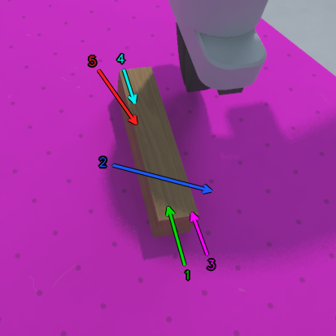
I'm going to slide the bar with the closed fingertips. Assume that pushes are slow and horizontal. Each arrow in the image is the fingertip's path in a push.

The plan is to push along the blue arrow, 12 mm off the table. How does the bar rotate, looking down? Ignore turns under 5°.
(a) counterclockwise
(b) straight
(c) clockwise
a
